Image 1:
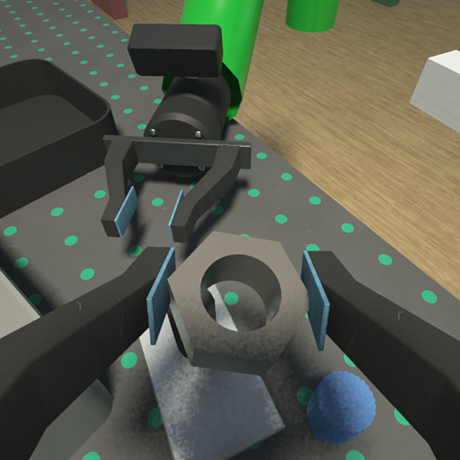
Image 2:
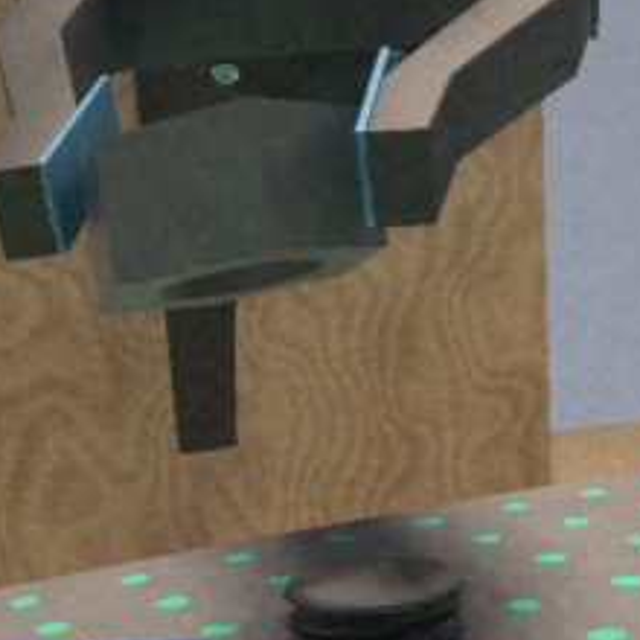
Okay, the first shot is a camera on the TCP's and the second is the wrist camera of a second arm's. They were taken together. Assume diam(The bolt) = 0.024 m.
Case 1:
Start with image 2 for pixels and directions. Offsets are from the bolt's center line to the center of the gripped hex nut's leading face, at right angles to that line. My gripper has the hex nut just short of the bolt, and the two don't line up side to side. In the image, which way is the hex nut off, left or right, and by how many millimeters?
Left, 15.6 mm
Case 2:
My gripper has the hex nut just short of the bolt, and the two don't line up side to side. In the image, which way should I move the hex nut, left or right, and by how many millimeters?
Right, 15.6 mm
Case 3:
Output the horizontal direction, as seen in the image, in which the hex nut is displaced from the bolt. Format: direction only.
left
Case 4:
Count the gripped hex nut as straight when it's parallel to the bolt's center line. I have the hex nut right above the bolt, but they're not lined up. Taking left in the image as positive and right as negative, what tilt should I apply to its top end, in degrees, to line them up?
-7°
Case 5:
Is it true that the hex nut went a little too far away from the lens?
Yes
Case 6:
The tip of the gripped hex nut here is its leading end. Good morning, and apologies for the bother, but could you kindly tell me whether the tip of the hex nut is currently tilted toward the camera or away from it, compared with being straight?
Toward
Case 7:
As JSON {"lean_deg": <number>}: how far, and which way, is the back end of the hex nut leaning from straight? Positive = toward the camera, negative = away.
{"lean_deg": -9}
